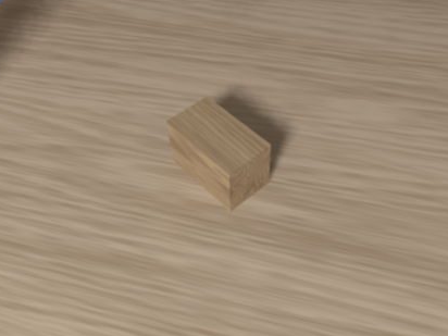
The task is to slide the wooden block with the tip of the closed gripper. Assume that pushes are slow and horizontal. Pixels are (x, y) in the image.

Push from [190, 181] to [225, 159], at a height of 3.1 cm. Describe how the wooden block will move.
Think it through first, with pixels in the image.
In the image, it goes mostly right.
The center of mass is at [218, 152]. Projected to the push's height, it's at [218, 147].
The push's line passes below the center of mass.
Pushing right, below the center of mass, turns it counterclockwise.
Answer: It slides, and turns counterclockwise by about 25° (seen from above).
